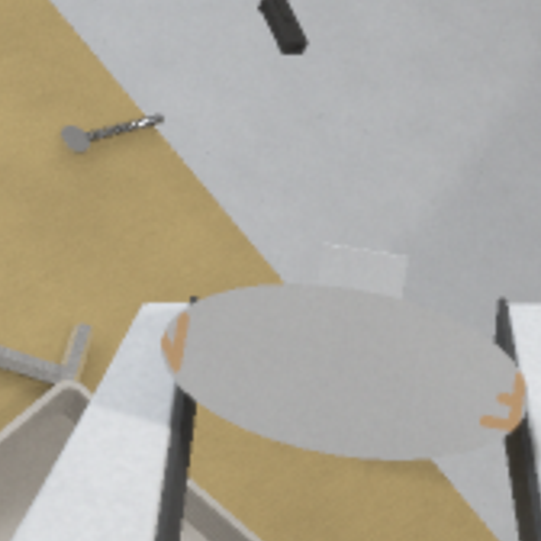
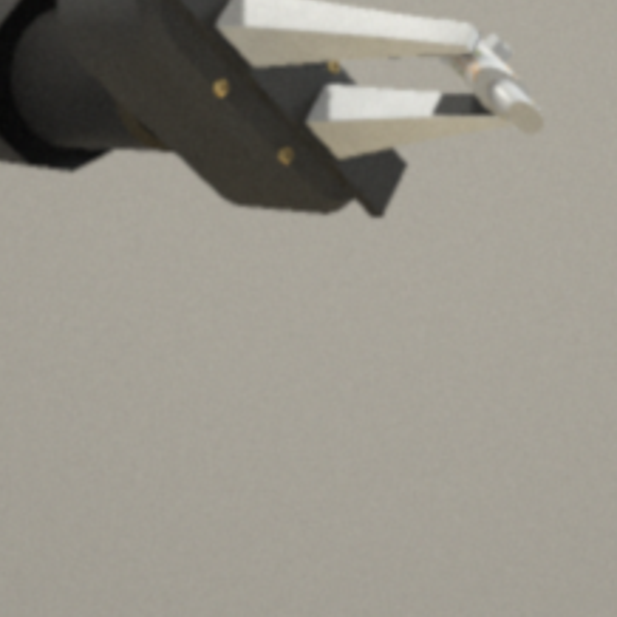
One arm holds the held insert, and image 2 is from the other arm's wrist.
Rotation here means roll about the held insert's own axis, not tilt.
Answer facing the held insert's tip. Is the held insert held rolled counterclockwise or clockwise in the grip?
Counterclockwise

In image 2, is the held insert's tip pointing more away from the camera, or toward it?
Toward
